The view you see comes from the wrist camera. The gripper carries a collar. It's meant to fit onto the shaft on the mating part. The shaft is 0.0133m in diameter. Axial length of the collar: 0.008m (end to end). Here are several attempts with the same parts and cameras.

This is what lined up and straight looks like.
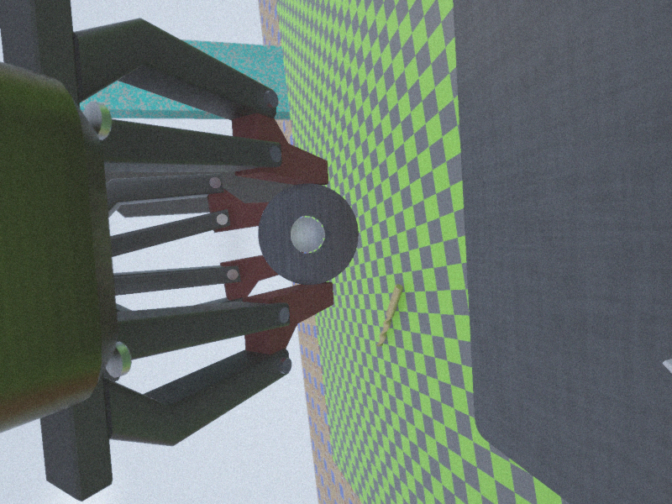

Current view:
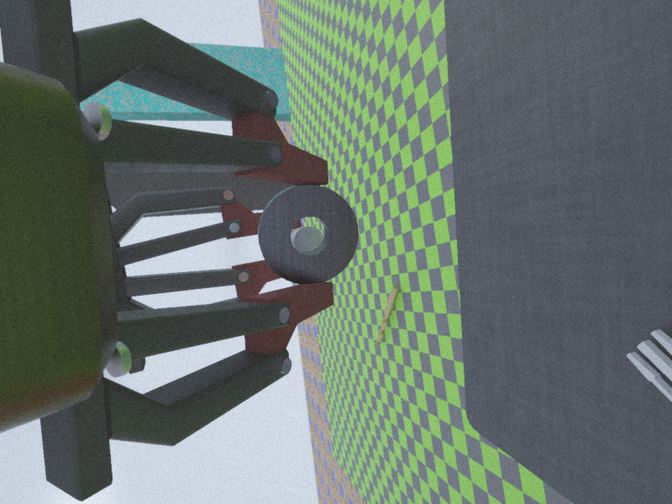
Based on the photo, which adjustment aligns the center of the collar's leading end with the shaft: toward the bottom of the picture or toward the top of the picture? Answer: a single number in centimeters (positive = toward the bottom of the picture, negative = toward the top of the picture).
0.35
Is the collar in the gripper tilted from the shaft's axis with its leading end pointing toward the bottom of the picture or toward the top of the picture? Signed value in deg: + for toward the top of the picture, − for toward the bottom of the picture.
9.1
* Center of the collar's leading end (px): [306, 233]
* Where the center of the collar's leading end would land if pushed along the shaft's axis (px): [299, 233]
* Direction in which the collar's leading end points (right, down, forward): [-0.24, -0.22, 0.95]

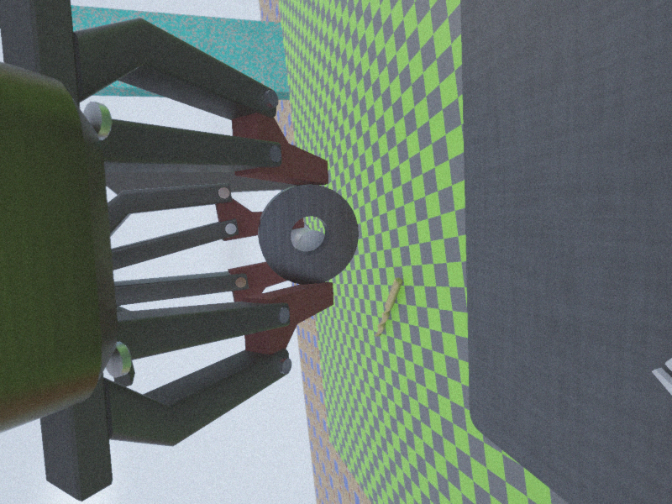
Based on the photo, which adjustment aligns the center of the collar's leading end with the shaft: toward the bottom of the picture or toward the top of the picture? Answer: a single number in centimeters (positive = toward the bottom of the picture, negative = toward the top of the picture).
0.58
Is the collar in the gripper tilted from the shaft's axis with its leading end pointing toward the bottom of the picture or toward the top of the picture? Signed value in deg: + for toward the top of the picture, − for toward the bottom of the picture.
5.2
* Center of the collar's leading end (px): [306, 233]
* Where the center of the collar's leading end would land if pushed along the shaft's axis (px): [304, 232]
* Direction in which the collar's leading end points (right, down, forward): [-0.25, -0.20, 0.95]

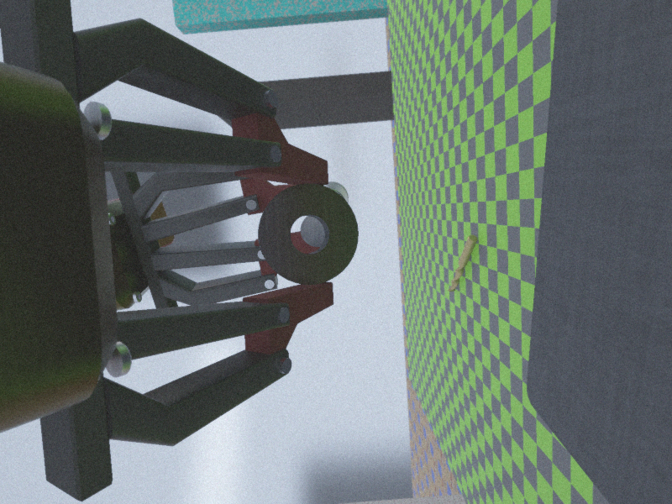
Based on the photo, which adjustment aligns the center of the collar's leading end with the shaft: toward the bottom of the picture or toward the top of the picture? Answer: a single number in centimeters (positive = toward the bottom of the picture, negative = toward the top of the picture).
-0.01
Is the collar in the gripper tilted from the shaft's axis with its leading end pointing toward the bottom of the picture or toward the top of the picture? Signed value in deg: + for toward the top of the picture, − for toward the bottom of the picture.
-13.0
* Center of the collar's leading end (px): [306, 234]
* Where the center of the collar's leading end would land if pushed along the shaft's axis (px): [308, 230]
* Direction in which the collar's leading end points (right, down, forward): [-0.23, -0.06, 0.97]

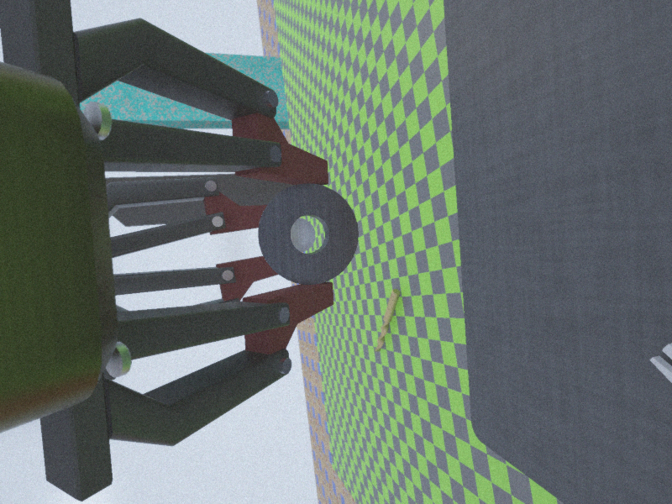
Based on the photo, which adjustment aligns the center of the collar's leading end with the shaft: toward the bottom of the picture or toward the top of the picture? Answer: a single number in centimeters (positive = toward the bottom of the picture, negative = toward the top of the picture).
0.01
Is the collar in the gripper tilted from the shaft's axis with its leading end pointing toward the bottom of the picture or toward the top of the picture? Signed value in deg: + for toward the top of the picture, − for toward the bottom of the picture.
1.3
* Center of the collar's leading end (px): [306, 234]
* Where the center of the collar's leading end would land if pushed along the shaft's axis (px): [304, 235]
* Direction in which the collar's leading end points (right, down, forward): [-0.23, -0.06, 0.97]

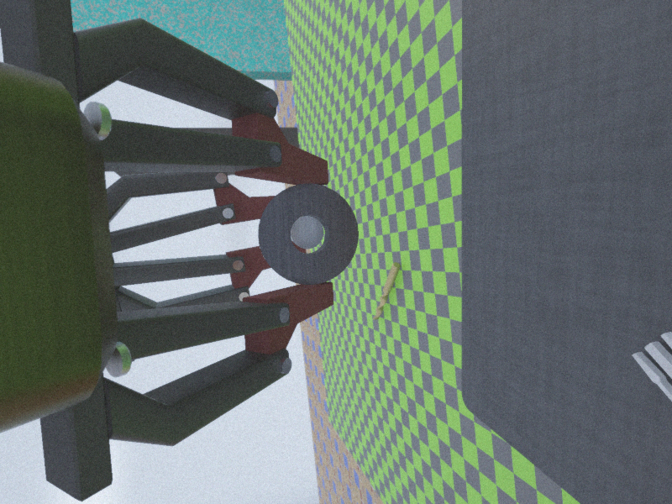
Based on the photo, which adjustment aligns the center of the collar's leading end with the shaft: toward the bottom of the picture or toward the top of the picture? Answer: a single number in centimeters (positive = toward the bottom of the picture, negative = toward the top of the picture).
0.01
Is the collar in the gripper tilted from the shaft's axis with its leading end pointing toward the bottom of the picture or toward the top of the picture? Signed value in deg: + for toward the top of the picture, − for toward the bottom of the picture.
-5.5
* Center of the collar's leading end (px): [306, 234]
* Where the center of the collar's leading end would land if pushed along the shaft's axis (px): [302, 232]
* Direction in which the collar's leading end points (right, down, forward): [-0.23, -0.06, 0.97]

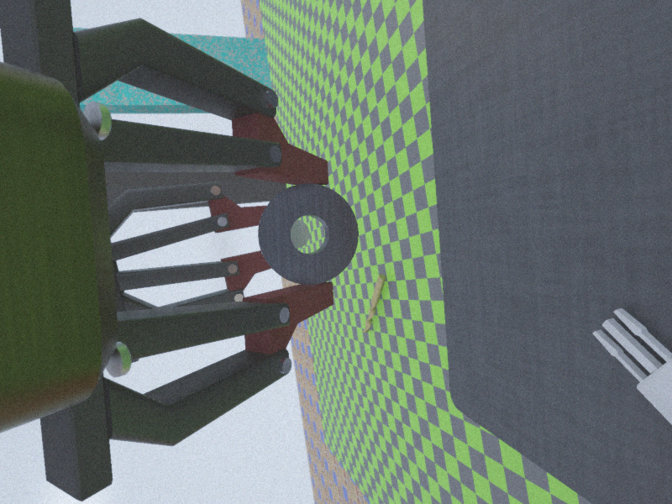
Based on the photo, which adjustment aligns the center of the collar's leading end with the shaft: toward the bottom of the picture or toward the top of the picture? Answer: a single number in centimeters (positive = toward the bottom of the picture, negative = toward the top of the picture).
0.00
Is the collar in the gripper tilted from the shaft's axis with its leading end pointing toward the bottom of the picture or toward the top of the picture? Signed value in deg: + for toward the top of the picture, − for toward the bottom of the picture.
-0.9
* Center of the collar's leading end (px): [306, 234]
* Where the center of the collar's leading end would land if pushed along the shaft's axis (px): [294, 234]
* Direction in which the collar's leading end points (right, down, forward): [-0.23, -0.06, 0.97]

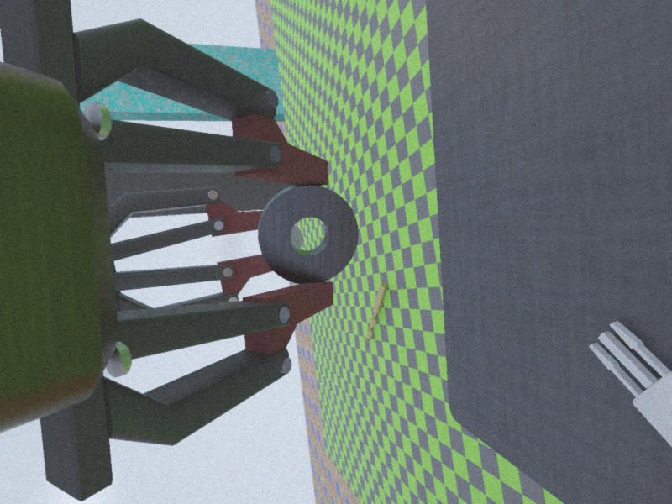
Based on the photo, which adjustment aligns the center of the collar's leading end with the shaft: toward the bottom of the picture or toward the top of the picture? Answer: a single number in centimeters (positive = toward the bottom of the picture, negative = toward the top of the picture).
0.25
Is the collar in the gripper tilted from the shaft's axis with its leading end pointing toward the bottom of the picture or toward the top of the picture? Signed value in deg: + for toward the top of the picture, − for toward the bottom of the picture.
12.0
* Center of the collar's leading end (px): [306, 232]
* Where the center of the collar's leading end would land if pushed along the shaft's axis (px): [295, 233]
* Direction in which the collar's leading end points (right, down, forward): [-0.23, -0.27, 0.94]
